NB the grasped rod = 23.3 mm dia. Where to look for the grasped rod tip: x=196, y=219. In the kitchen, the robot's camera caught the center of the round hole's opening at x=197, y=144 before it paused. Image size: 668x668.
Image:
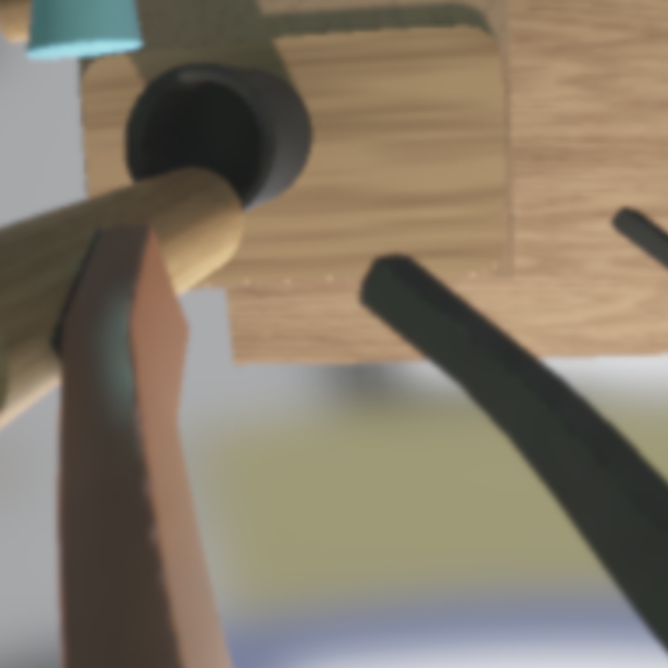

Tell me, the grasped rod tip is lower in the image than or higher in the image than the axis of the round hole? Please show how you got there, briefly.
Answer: Leading end at x=196, y=219, round hole at x=197, y=144
Gap along the axis ≈ 1.8 mm
Pushed straight in, it lands at x=198, y=217
Its miss has a component of 71.5 px down in the image
Scale that way ≈ 4.43 px/mm
Offset = 71.5 / 4.43 = 16.1 mm
Answer: Lower

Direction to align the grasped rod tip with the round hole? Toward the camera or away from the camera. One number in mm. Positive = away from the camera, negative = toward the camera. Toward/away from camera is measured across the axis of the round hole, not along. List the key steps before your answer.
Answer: Leading end at x=196, y=219, round hole at x=197, y=144
Gap along the axis ≈ 1.8 mm
Pushed straight in, it lands at x=198, y=217
Its miss has a component of 16.8 px away from the camera
Scale that way ≈ 4.15 px/mm
Offset = 16.8 / 4.15 = 4.0 mm
Answer: -4.0

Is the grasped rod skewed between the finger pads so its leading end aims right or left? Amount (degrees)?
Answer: 0°
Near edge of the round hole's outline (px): x=256, y=127
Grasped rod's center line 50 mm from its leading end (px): x=104, y=264
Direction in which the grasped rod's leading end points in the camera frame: [-0.03, -0.26, 0.96]
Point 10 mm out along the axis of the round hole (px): x=182, y=146
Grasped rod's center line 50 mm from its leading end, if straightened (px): x=103, y=258
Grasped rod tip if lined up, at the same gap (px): x=194, y=144
